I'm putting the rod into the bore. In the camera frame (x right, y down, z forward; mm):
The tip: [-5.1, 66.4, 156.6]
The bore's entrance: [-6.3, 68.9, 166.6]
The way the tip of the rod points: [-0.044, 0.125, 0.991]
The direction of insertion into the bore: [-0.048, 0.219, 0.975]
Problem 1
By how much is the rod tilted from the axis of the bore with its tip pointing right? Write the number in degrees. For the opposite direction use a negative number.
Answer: 0
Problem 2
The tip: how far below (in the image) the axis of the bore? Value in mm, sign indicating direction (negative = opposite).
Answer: -0.3
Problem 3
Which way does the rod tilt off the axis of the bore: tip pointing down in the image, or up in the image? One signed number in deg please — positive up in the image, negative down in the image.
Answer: 5
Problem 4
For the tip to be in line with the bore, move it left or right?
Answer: Left
